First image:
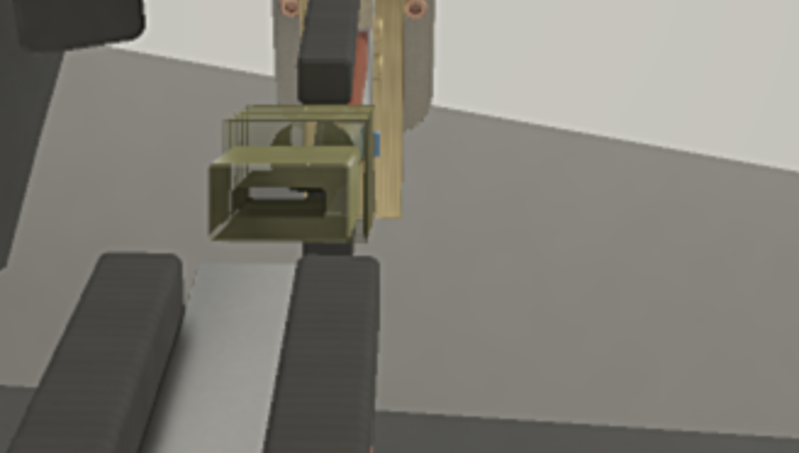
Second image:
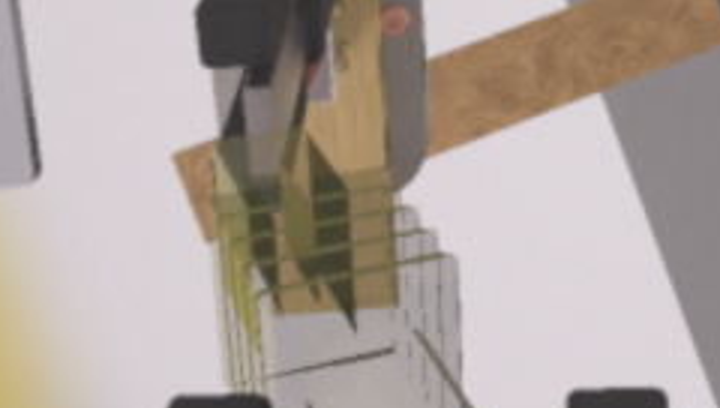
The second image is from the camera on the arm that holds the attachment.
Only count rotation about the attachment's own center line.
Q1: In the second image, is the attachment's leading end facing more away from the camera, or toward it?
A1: Away
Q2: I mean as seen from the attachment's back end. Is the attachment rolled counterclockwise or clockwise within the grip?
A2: Clockwise
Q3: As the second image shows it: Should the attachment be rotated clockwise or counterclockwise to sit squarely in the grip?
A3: Counterclockwise
